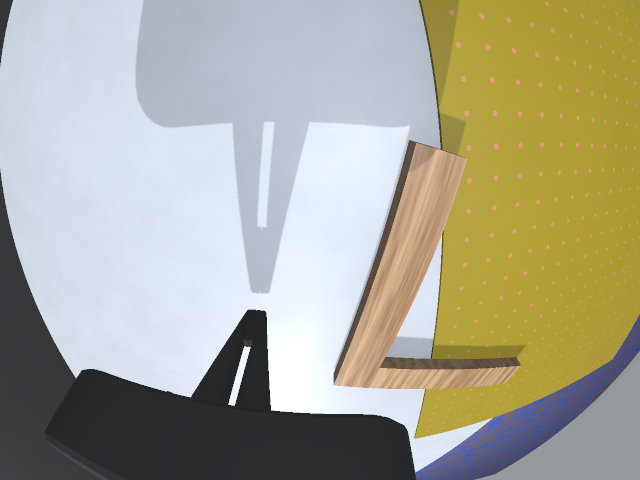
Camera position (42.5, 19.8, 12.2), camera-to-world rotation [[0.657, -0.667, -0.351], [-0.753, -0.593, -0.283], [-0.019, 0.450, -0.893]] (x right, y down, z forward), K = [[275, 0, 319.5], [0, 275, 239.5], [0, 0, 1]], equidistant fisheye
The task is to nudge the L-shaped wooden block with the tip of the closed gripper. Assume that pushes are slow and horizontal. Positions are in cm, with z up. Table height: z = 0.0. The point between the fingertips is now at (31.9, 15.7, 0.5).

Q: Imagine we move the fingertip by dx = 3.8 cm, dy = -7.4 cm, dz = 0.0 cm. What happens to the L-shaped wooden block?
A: It slides along with almost no turn.

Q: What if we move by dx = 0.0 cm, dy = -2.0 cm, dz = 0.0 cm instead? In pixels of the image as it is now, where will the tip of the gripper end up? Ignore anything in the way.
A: (285, 330)

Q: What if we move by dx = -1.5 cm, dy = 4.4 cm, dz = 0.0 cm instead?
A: (183, 284)
